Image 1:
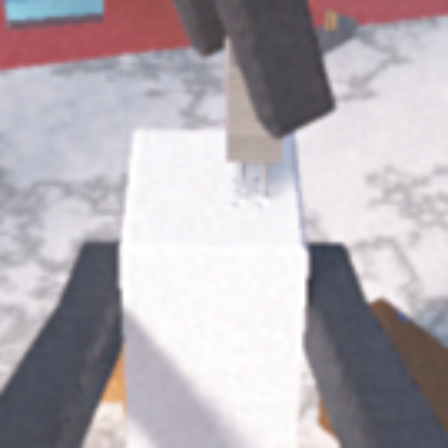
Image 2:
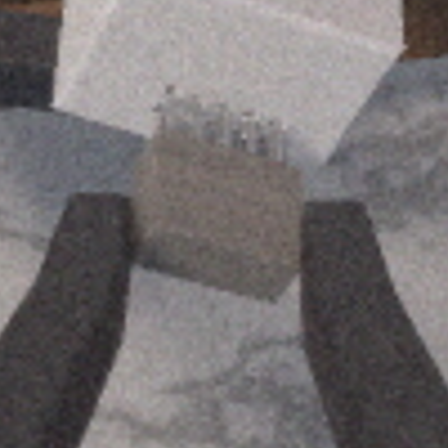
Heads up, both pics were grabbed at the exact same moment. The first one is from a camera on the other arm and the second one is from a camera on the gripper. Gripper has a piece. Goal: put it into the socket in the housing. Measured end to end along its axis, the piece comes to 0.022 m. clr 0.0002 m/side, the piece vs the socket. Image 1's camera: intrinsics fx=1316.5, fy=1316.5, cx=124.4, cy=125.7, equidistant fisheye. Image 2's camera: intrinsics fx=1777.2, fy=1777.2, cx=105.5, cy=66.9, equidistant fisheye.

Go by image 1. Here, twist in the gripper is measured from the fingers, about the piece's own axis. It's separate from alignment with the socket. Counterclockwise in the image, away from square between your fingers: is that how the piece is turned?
No

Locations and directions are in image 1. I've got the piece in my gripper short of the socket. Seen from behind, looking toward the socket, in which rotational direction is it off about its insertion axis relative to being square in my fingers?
Clockwise

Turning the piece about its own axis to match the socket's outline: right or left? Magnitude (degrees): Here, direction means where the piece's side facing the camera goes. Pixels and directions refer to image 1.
0°

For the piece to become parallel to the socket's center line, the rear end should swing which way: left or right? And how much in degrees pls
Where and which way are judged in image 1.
Left, 1°

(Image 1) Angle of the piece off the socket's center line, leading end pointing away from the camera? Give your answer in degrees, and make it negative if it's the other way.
0

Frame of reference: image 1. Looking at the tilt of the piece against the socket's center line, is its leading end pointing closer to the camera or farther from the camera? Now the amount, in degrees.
0°
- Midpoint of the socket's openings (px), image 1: (250, 179)
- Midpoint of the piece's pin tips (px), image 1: (250, 172)
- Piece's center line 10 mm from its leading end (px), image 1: (252, 114)
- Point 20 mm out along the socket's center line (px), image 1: (252, 61)
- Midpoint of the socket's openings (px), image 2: (220, 117)
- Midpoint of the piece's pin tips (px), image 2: (219, 124)
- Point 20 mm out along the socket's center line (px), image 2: (216, 241)
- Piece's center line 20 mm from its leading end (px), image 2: (215, 250)
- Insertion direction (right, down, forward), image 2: [0.06, -0.69, 0.72]
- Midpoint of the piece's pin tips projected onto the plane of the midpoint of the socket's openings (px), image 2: (219, 117)
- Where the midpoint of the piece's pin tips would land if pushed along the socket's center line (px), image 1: (250, 179)
